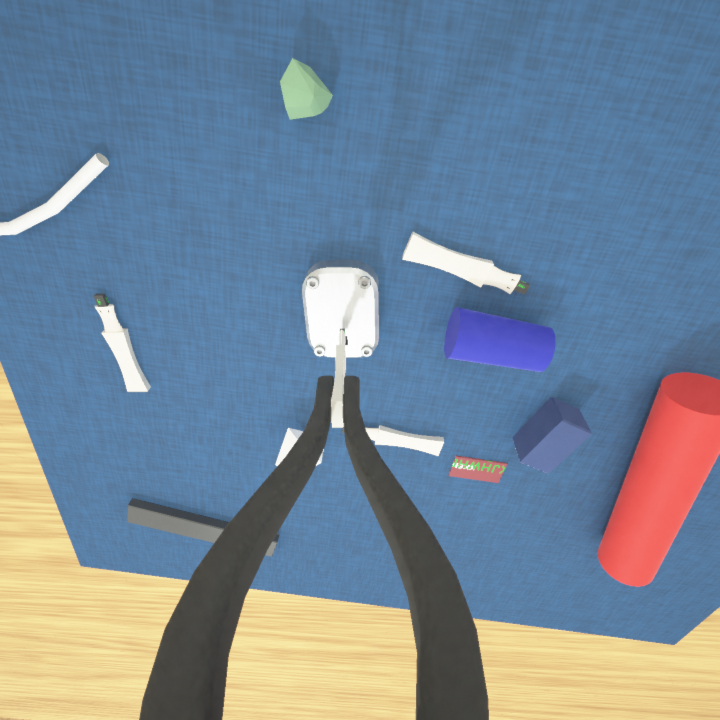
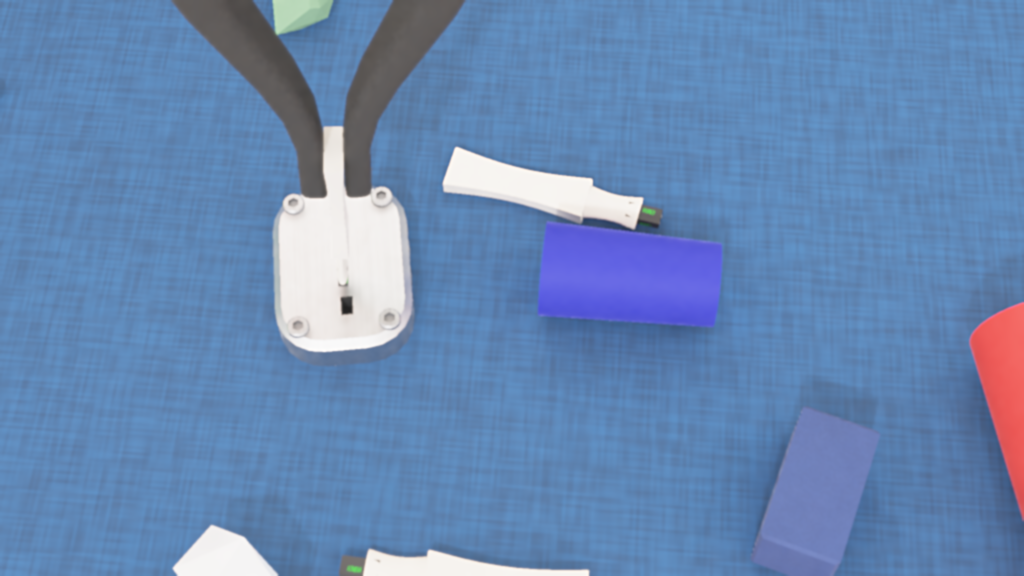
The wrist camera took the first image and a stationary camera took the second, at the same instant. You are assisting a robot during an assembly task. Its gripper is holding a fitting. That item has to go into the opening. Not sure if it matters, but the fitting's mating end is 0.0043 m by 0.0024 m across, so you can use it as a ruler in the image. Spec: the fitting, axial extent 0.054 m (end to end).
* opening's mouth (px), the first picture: (344, 340)
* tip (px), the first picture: (342, 332)
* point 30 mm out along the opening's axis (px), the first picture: (337, 381)
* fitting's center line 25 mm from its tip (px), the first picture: (340, 365)
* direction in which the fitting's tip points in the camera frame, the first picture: [0.00, -0.55, 0.83]
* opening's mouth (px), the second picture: (346, 305)
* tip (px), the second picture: (343, 278)
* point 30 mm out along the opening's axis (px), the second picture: (333, 242)
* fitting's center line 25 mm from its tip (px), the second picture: (339, 223)
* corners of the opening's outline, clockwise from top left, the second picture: (340, 296), (352, 295), (353, 314), (340, 315)
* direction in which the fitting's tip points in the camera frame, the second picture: [-0.06, 0.48, 0.87]
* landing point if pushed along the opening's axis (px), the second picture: (344, 283)
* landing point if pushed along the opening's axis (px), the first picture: (343, 329)

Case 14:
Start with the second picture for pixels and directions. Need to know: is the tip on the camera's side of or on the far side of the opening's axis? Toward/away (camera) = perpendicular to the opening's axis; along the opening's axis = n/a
far side

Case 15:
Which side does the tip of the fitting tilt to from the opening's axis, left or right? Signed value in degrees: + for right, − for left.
-4

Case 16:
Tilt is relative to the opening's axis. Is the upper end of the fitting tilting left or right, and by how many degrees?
Right, 4 degrees

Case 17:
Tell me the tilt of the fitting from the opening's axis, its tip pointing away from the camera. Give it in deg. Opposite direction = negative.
0
